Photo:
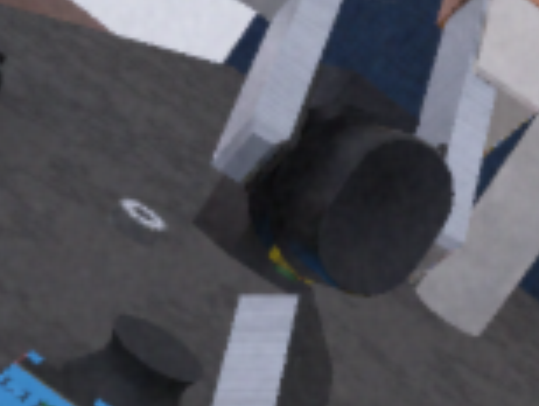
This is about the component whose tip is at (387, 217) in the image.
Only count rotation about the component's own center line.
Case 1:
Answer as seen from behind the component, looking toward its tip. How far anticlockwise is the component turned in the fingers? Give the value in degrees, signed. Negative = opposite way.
4
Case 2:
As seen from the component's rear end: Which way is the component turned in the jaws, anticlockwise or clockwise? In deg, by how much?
4° anticlockwise
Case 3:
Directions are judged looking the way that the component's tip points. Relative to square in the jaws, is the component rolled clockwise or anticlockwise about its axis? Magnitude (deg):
4° anticlockwise
